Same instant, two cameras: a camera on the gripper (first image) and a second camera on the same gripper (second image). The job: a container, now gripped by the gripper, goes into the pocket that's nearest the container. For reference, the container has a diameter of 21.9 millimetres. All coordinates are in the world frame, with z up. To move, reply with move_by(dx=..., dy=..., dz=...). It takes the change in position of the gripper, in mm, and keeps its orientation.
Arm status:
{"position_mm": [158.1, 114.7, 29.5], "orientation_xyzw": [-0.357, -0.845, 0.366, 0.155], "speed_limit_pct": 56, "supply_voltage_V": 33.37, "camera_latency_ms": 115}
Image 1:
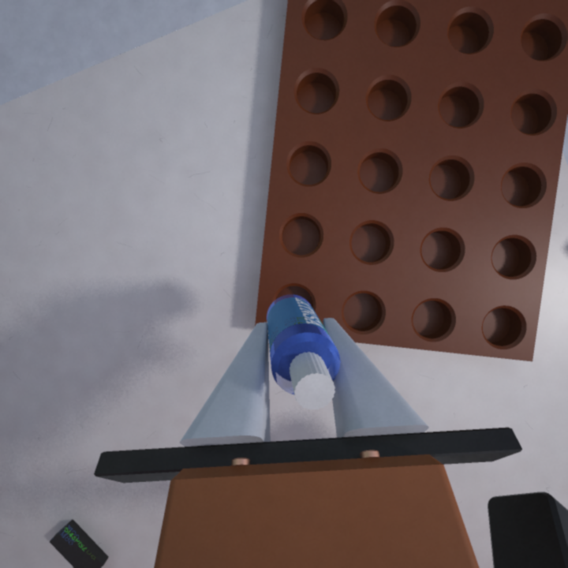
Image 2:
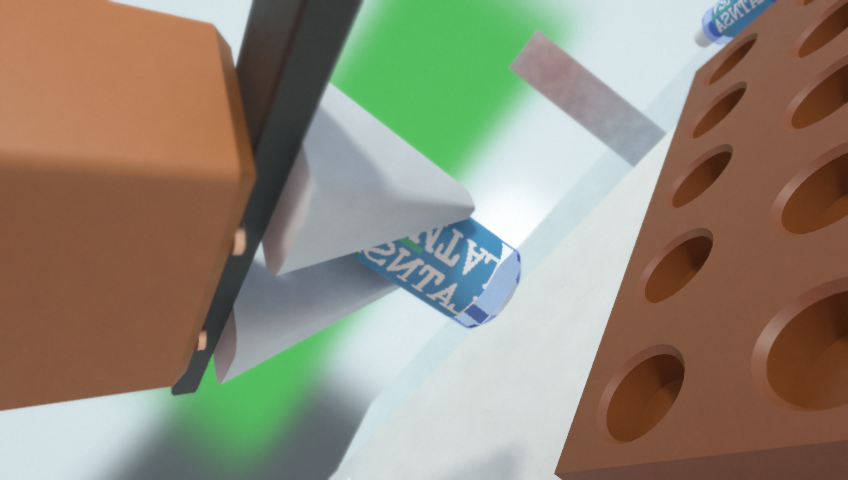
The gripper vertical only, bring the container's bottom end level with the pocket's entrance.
move_by(dx=0.0, dy=0.0, dz=-41.0)
